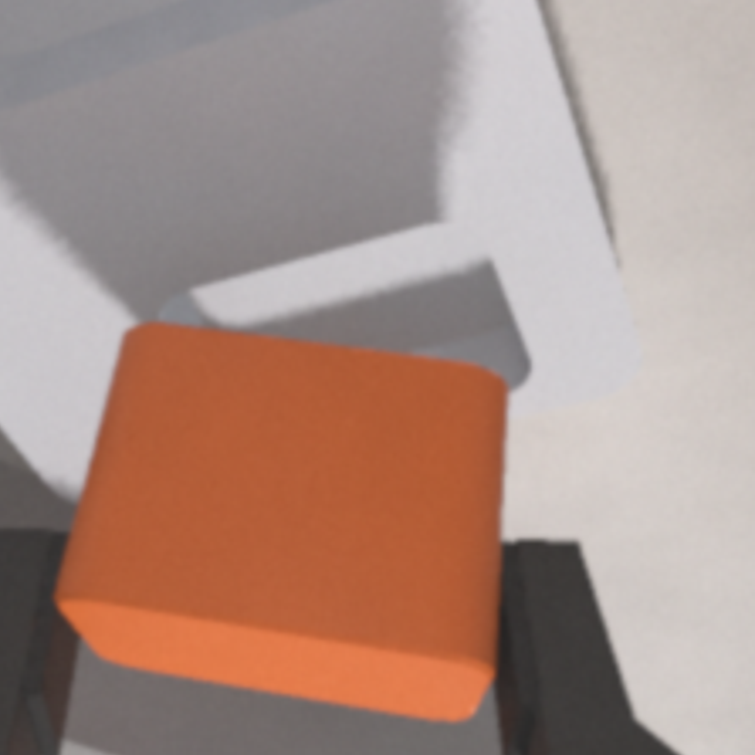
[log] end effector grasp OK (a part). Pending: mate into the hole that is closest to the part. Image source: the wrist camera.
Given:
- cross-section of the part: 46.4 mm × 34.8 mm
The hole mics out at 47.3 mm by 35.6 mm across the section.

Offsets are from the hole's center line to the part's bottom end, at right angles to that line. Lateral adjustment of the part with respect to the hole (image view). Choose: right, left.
Right
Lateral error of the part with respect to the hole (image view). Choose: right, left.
Left
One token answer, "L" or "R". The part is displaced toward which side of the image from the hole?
L
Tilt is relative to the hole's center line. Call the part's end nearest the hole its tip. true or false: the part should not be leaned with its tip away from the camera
false
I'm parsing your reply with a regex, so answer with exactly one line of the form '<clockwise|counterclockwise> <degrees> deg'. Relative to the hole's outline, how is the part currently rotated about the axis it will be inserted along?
clockwise 21 deg
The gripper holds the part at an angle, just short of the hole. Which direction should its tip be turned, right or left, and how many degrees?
Left, 8 degrees
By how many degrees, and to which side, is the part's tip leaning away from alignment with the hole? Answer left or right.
8 degrees, right
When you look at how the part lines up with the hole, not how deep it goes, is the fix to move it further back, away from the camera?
Yes
